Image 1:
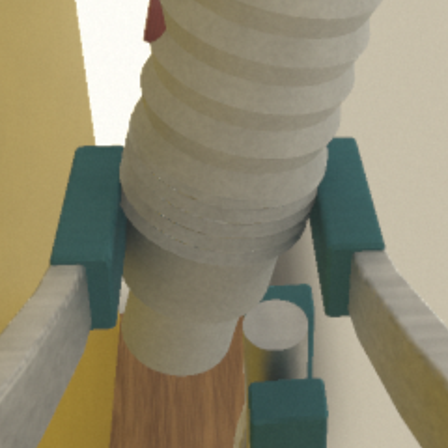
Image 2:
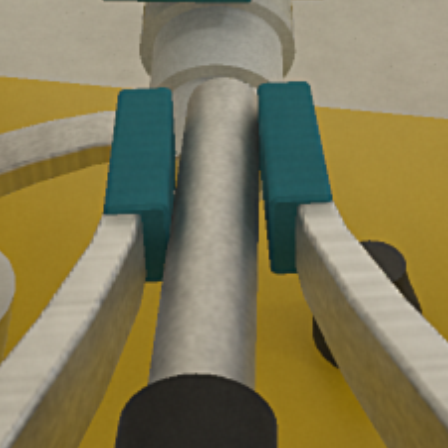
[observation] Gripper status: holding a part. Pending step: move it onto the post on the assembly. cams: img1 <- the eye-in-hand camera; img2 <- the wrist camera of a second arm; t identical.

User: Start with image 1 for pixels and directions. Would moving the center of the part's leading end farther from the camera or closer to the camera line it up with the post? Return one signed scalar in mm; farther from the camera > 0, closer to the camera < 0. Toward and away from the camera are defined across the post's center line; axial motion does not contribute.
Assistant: 2
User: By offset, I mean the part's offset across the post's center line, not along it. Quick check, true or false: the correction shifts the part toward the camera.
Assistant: False
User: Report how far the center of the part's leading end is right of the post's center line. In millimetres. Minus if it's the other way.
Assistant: -16
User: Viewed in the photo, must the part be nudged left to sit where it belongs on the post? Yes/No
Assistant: No
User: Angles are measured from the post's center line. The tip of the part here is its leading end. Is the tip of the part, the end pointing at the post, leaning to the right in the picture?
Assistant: No
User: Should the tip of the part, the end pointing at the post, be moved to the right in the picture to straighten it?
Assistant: Yes
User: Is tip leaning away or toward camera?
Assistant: away
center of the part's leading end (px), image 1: (176, 330)
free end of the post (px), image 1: (275, 324)
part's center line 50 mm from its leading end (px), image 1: (246, 76)
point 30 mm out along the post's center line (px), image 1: (274, 180)
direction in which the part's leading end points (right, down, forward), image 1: [-0.25, 0.84, 0.48]
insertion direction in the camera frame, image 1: [-0.01, 0.87, 0.49]
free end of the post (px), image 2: (224, 108)
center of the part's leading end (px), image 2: (215, 184)
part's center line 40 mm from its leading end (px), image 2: (218, 11)
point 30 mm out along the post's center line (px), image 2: (232, 10)
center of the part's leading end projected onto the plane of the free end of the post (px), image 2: (214, 193)
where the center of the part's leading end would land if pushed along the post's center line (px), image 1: (177, 340)
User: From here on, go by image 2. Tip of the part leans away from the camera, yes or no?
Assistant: Yes
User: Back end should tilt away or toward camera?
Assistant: away
